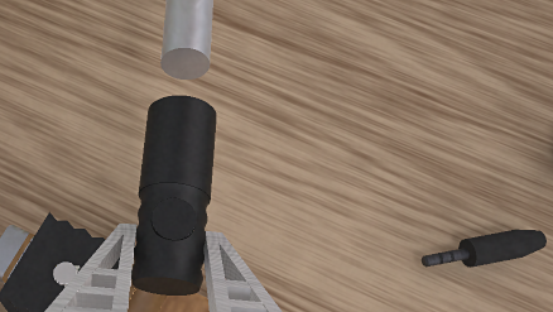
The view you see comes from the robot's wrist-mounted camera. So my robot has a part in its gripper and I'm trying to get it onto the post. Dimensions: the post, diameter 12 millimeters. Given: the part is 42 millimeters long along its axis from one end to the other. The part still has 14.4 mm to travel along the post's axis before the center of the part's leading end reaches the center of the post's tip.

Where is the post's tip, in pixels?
(185, 64)
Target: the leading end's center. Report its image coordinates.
(182, 113)
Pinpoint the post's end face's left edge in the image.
(160, 62)
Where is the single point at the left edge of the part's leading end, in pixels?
(148, 111)
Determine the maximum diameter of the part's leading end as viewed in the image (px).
69 px
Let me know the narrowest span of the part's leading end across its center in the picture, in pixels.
37 px
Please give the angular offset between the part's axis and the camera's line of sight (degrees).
59 degrees
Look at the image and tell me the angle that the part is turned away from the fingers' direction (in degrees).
45 degrees
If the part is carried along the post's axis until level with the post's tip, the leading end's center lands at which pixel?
(185, 63)
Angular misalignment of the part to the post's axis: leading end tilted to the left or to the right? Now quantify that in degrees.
Right, 1 degree
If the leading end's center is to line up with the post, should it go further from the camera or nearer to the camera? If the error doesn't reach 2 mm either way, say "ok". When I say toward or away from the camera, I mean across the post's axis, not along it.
ok
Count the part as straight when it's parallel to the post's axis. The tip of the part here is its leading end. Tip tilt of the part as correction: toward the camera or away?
As correction, the tip should be tilted 3° away from the camera.
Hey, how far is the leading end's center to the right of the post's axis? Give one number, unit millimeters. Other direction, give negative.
0.2
